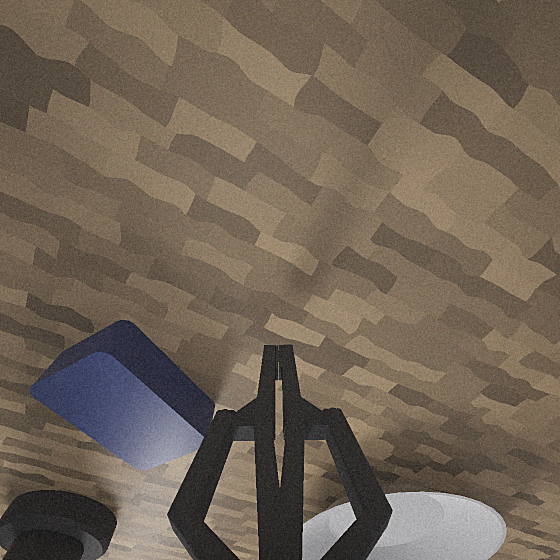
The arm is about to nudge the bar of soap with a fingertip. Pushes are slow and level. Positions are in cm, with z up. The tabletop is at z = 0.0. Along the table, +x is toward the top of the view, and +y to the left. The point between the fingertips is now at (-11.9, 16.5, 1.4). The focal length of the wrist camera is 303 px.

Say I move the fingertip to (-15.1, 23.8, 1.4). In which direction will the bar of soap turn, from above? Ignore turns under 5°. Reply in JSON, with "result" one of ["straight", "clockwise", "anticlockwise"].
{"result": "straight"}

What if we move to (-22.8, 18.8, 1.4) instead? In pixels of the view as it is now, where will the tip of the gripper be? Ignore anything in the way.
(246, 468)

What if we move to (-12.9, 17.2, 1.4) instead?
(264, 364)
